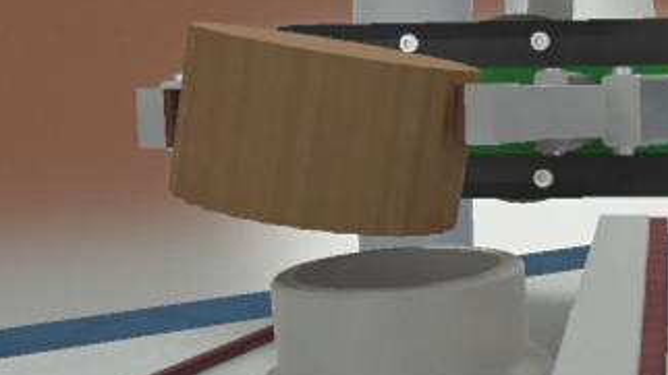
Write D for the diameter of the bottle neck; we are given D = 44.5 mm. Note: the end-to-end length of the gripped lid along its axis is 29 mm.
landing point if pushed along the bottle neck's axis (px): (322, 263)
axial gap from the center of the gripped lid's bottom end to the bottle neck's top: 10.9 mm
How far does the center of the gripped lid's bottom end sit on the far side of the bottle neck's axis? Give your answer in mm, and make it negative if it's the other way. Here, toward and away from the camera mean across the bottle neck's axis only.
10.6
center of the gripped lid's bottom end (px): (317, 205)
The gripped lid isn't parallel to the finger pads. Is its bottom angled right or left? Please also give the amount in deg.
left, 11°
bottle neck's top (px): (399, 267)
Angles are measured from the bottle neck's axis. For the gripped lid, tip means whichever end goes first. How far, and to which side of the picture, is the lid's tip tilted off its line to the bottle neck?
12° to the left
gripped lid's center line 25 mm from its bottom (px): (336, 70)
